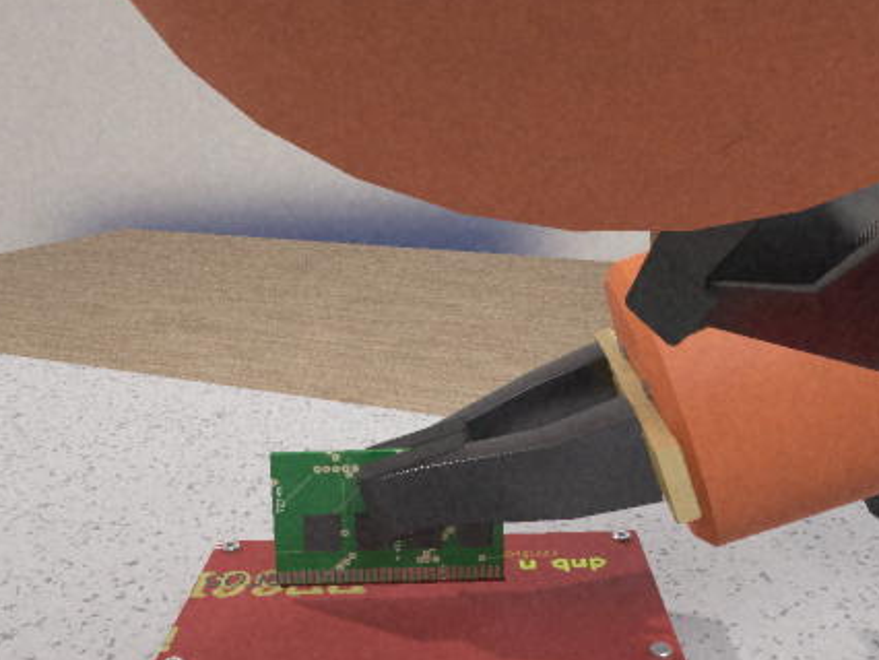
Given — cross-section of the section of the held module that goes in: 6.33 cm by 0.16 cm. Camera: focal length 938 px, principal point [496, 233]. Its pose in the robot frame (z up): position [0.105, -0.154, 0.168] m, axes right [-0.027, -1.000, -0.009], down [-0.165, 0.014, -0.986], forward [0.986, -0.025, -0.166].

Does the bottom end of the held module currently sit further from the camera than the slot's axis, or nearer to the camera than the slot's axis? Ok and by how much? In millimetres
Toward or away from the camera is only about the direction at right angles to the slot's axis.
nearer, 6.8 mm
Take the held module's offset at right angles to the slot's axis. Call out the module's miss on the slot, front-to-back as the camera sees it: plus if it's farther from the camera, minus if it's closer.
-6.8 mm
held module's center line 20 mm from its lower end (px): [389, 512]
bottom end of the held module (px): [391, 579]
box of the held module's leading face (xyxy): [280, 575, 500, 584]
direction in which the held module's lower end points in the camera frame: [0.01, 0.99, 0.17]
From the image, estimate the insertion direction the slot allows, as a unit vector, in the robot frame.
[0.00, 0.00, -1.00]
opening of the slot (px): [393, 581]
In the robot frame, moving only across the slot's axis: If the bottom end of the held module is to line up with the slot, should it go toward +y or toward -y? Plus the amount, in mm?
0.0 mm
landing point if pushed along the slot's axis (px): [391, 594]
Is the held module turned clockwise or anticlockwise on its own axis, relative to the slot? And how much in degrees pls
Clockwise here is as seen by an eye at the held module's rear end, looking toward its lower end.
0 degrees
